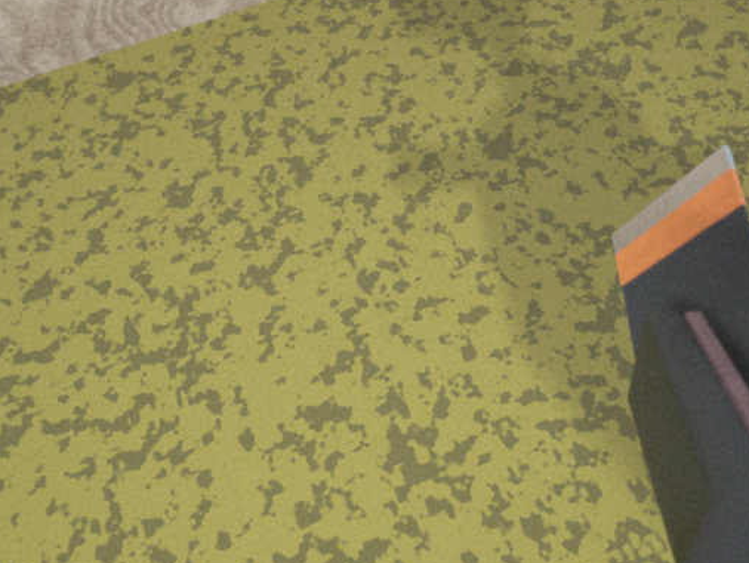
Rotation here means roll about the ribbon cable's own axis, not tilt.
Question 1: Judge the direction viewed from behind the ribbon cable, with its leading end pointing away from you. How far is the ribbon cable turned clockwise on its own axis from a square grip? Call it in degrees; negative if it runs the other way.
23
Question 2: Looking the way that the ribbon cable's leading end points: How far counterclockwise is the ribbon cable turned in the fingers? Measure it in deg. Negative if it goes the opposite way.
-23
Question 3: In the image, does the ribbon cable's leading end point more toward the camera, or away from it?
Away
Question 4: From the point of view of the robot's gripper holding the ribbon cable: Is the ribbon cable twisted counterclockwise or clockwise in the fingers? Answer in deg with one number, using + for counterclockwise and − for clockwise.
-23
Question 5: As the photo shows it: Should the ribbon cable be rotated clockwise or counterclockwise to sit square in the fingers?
Counterclockwise
